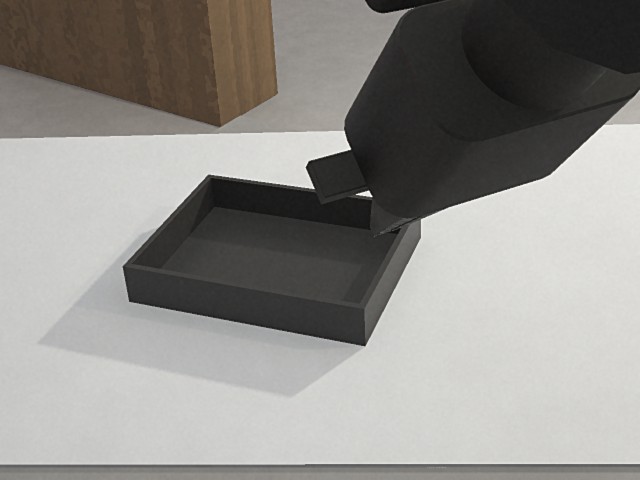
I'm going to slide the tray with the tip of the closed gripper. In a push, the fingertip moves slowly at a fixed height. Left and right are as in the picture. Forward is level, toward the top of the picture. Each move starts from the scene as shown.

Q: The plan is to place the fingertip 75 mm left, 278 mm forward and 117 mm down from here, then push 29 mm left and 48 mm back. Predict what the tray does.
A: It slides, and turns counterclockwise by about 20° (seen from above).

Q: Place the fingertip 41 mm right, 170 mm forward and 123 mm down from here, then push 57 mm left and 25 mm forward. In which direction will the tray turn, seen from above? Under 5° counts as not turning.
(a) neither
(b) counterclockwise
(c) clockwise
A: b
